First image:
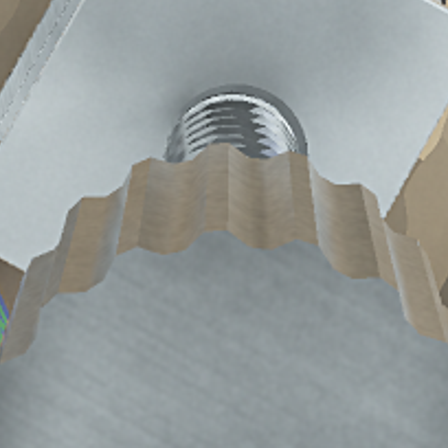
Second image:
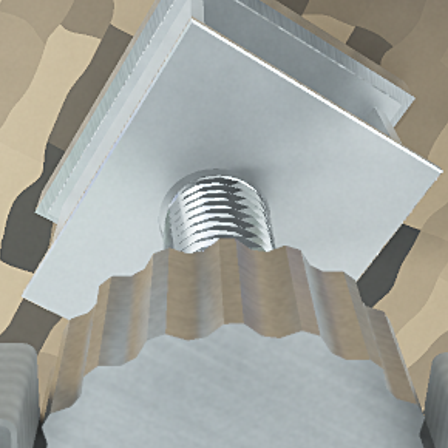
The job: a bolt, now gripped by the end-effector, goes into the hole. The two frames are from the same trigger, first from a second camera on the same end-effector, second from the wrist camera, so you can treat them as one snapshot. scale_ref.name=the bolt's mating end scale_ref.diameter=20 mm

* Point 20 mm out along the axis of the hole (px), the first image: x=236, y=220
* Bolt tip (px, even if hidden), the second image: x=217, y=220
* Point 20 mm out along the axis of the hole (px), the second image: x=217, y=272
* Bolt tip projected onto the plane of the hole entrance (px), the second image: x=217, y=220
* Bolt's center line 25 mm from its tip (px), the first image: x=231, y=239
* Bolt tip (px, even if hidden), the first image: x=232, y=157
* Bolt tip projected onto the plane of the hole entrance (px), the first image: x=232, y=156
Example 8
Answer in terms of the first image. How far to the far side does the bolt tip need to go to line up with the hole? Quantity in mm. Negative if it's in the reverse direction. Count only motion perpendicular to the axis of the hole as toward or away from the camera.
-0.1
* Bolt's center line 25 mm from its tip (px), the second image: x=221, y=288
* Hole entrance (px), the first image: x=236, y=156
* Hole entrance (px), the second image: x=214, y=220
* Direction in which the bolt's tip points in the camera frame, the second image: [-0.03, -0.44, 0.90]
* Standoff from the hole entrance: 0.2 mm
